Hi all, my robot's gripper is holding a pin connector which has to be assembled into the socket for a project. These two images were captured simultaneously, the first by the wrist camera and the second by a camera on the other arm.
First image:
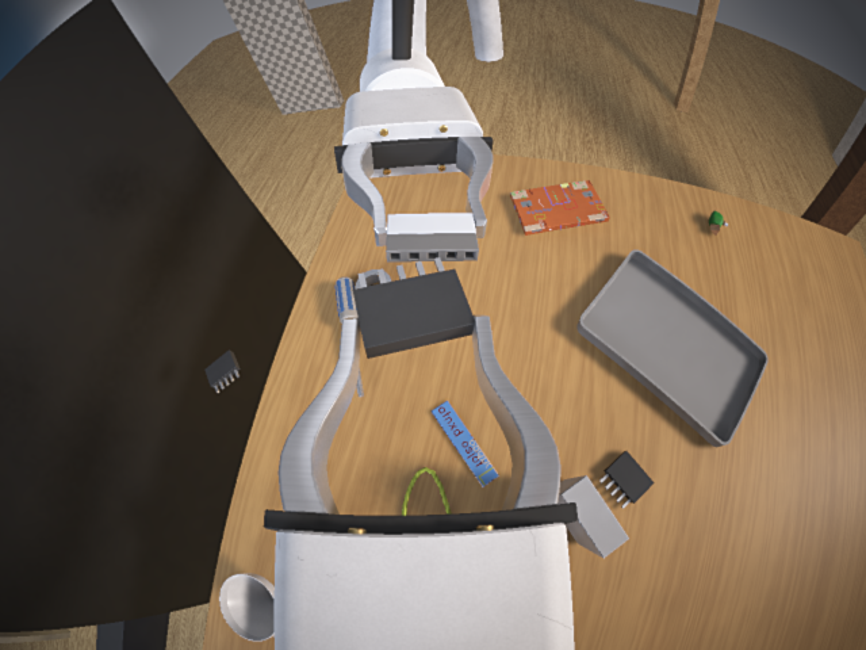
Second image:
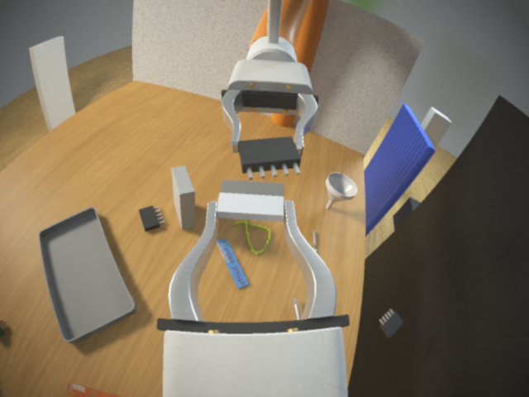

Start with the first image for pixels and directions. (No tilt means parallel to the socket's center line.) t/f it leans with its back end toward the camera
false
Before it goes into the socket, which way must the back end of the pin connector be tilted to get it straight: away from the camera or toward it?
The back end must be tilted 3° toward the camera.
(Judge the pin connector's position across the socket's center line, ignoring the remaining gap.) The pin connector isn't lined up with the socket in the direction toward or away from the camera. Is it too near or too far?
Too near
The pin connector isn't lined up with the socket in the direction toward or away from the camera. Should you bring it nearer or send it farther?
Farther
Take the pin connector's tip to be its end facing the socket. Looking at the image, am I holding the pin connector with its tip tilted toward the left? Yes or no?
Yes
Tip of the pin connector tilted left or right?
Left
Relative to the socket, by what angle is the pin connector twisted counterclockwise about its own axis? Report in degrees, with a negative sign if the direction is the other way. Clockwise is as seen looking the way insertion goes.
0
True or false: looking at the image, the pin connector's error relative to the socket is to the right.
False
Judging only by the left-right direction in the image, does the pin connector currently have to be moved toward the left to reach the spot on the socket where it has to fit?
No
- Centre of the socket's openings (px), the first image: (432, 256)
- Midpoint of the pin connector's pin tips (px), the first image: (399, 267)
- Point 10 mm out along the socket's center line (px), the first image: (433, 273)
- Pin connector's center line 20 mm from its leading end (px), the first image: (411, 306)
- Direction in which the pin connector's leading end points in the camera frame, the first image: [-0.25, -0.85, 0.47]
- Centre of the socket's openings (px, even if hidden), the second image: (253, 184)
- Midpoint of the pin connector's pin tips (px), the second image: (275, 176)
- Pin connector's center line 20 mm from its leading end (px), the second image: (269, 156)
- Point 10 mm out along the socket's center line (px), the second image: (254, 173)
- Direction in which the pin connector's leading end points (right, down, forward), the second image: [0.16, 0.79, -0.59]
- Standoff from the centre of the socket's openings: 7.3 mm
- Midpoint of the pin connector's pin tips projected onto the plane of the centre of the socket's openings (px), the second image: (274, 184)
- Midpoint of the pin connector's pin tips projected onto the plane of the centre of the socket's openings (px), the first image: (399, 254)
